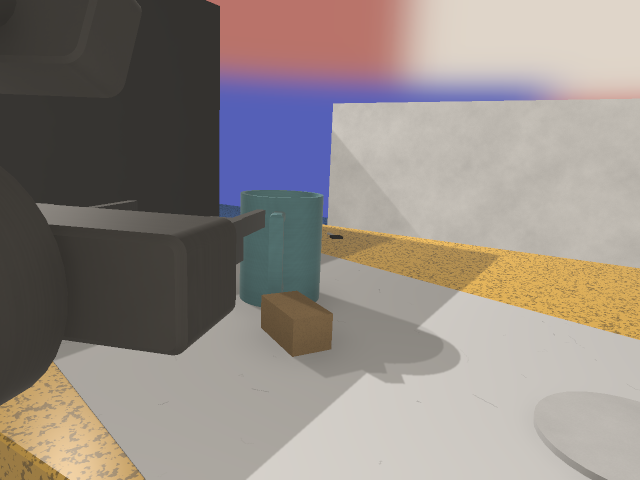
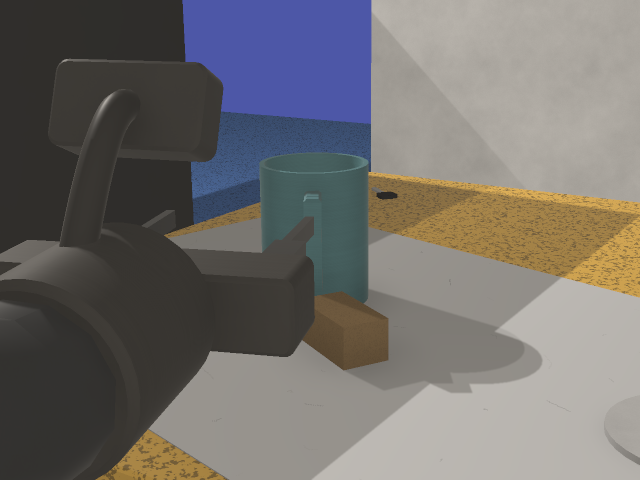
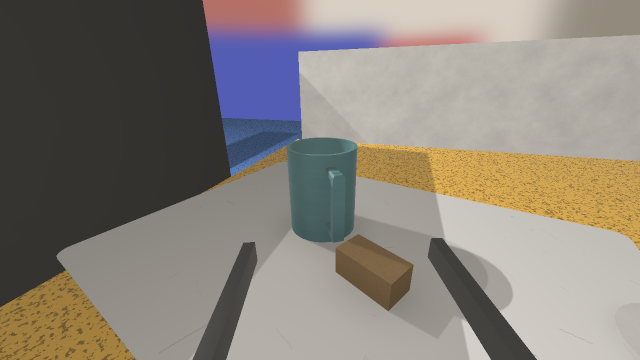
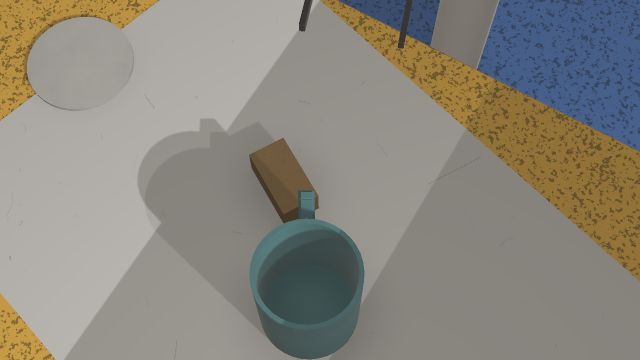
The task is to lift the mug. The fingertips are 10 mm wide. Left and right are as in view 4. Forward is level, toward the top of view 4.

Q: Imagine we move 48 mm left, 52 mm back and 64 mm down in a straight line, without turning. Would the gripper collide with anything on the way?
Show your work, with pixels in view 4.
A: Path of the gripper's tip: [351, 37] to [291, 132]
Height above the table: 109 mm to 45 mm
Nothing is in the way.
Answer: No.
